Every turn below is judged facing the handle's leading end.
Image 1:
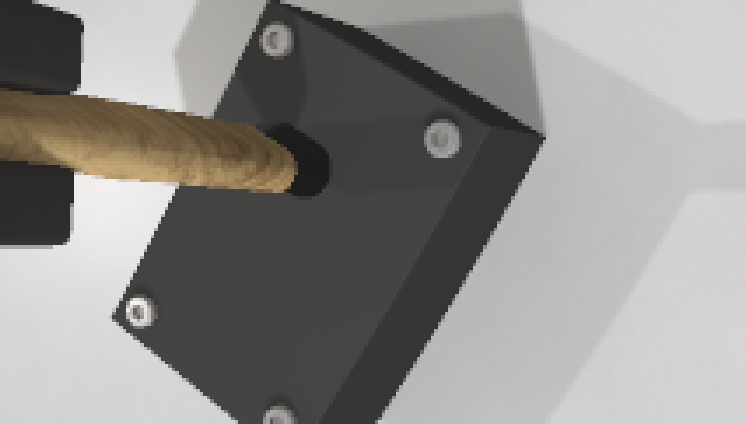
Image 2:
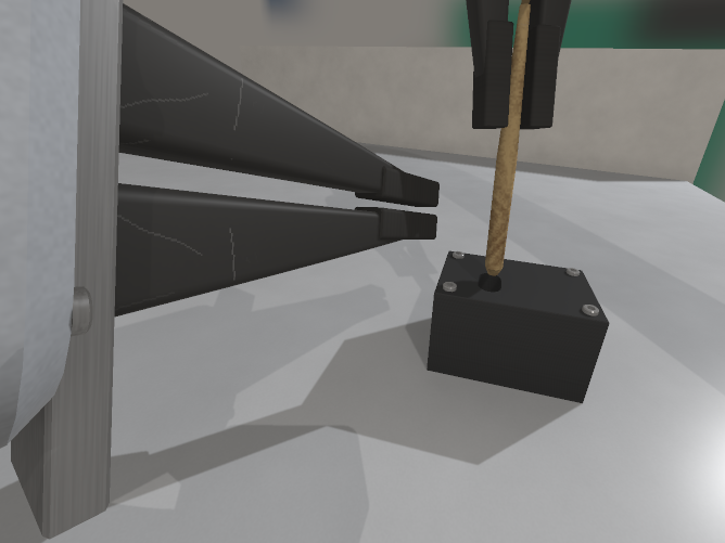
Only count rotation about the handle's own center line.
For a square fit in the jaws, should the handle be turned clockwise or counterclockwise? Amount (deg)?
28° clockwise
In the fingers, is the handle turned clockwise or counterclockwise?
counterclockwise
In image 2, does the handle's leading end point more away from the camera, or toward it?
away
